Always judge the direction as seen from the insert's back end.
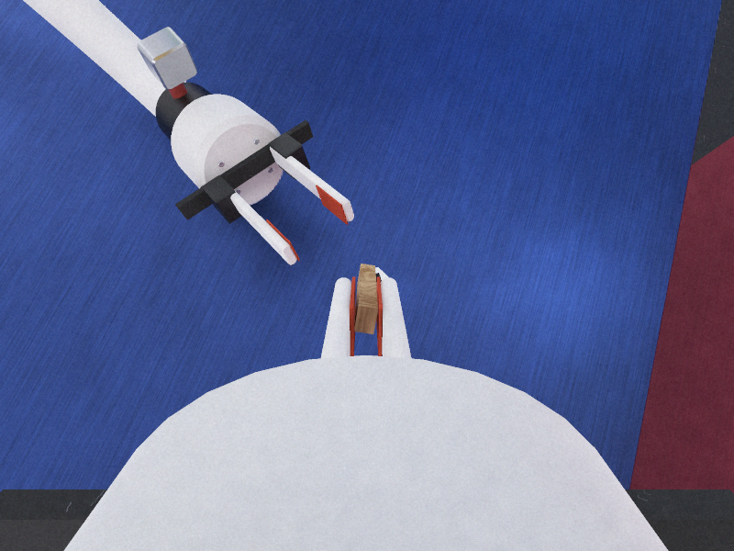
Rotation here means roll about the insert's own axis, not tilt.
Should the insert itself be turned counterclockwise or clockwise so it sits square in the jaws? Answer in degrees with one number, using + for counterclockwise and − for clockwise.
9
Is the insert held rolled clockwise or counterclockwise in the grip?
Clockwise
